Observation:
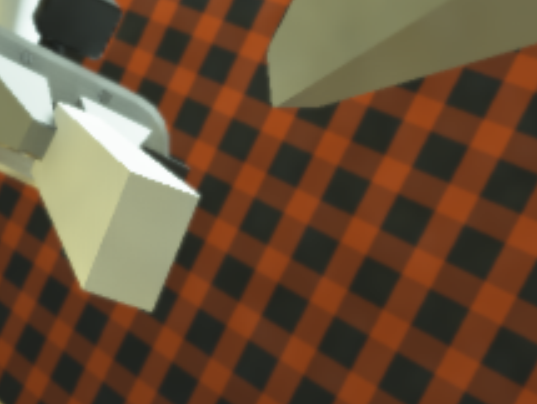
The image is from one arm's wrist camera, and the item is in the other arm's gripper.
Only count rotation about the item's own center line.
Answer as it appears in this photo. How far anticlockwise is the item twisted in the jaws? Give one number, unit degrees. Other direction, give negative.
5
